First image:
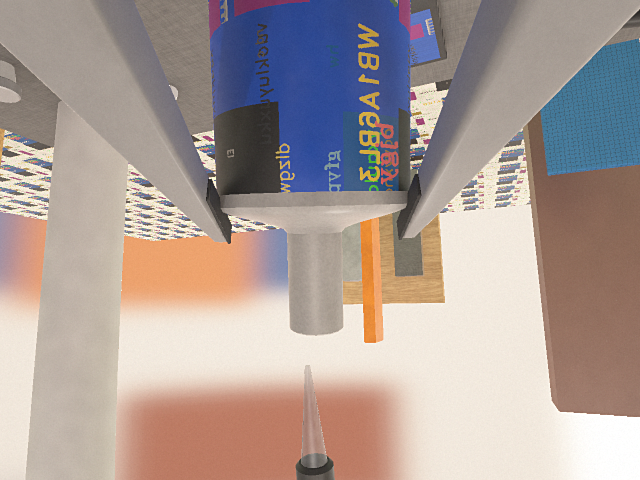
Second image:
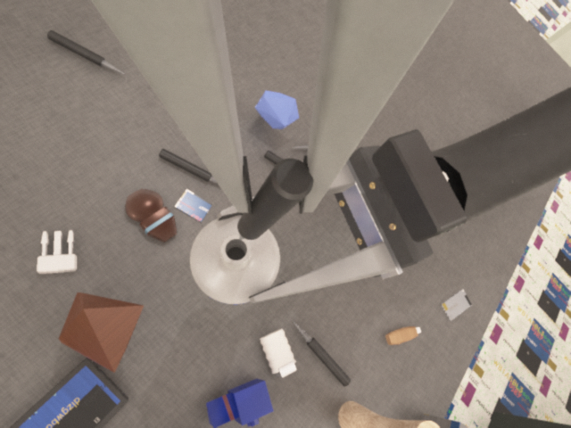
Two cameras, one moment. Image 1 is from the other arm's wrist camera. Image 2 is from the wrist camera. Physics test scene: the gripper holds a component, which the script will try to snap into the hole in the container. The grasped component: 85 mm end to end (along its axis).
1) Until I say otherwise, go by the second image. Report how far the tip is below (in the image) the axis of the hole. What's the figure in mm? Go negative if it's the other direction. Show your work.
Tip at (240, 238), hole at (236, 249)
Gap along the axis ≈ 9.7 mm
Pushed straight in, it lands at (240, 241)
Its miss has a component of 7.7 px up in the image
Scale that way ≈ 2.06 px/mm
Offset = 7.7 / 2.06 = 3.7 mm
Final answer: -3.7
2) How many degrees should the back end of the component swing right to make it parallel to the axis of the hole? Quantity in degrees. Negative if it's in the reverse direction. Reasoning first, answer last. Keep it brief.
Tip at (240, 238)
50 mm back along its center line: (263, 212)
If it were straight, that would be at (243, 211)
The difference has a component of 19.7 px right
At about 3.09 px/mm, that's 19.7 / 3.09 = 6.4 mm
Its back end leans asin(6.4 / 50) = 7° that way, so its tip points left
Final answer: -7
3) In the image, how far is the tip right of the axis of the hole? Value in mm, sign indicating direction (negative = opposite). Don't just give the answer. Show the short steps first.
Tip at (240, 238), hole at (236, 249)
Gap along the axis ≈ 9.7 mm
Pushed straight in, it lands at (240, 241)
Its miss has a component of 3.8 px right
Scale that way ≈ 2.09 px/mm
Offset = 3.8 / 2.09 = 1.8 mm
Final answer: 1.8
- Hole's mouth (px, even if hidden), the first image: (316, 327)
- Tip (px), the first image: (307, 365)
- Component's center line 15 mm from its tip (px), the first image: (311, 421)
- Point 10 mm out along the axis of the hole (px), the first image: (317, 362)
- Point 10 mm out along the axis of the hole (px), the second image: (236, 246)
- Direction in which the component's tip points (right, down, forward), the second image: [-0.25, 0.23, 0.94]
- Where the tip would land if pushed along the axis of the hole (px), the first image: (306, 331)
